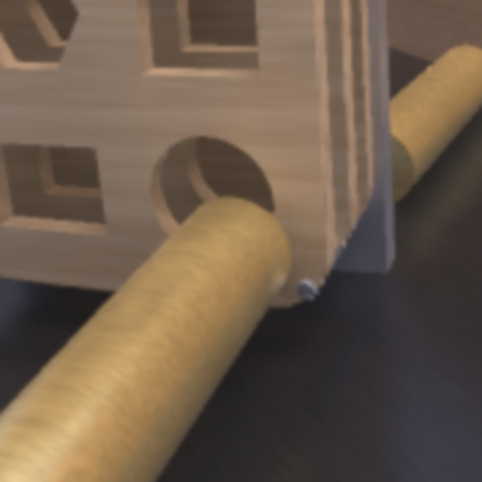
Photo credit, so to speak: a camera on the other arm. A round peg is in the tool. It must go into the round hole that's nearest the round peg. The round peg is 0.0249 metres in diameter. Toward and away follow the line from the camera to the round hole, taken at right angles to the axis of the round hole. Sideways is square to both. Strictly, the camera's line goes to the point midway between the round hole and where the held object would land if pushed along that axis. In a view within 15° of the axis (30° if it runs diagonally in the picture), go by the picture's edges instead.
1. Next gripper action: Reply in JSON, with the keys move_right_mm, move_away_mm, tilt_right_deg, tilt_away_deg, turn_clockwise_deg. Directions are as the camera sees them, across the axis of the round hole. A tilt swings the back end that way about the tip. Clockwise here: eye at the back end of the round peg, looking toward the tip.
{"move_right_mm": -11.3, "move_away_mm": -3.9, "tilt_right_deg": 0, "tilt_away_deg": 0, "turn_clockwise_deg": 0}
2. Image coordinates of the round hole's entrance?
(211, 200)
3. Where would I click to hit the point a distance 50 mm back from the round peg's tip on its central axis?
(142, 369)
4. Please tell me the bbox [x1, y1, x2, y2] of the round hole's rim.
[150, 136, 274, 260]
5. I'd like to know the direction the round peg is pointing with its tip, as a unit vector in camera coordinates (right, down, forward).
[0.17, -0.26, 0.95]
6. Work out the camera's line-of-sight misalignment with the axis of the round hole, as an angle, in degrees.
31 degrees
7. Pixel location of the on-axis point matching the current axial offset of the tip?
(207, 204)
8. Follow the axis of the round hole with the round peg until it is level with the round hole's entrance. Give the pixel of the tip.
(240, 246)
